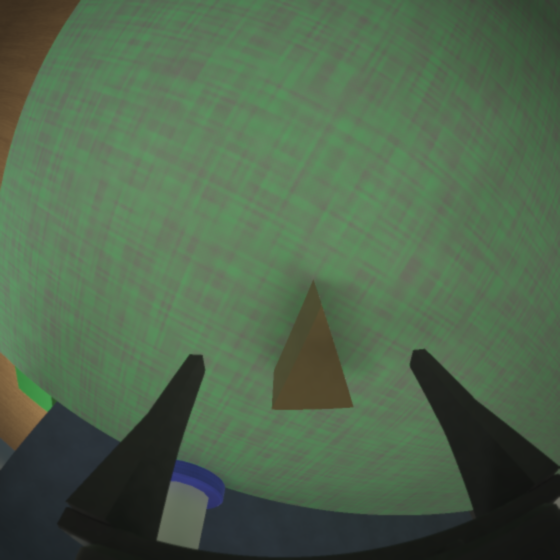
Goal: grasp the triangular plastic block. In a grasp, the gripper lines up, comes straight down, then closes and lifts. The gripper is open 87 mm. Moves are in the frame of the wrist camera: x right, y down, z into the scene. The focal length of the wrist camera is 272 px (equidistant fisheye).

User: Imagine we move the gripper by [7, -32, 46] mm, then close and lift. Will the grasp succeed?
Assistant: Yes

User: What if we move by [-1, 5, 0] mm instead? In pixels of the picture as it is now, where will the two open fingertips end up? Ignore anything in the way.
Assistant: [203, 373] and [408, 368]

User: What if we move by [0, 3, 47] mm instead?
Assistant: [226, 343] and [374, 340]

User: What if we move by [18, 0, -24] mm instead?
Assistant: [237, 386] and [476, 368]

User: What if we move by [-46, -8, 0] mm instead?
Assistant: [110, 337] and [305, 345]
